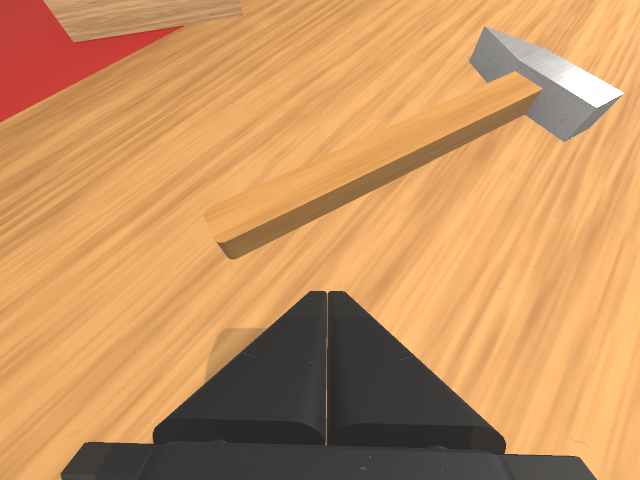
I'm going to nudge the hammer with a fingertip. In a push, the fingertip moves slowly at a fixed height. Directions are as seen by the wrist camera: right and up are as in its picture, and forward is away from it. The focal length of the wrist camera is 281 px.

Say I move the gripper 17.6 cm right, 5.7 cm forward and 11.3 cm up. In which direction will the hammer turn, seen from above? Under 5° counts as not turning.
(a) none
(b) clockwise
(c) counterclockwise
c

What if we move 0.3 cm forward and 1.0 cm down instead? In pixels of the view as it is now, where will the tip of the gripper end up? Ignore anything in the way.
[327, 325]

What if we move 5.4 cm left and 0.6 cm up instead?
[188, 287]

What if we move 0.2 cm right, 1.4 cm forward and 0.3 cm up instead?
[330, 289]

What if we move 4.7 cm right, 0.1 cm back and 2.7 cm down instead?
[448, 373]
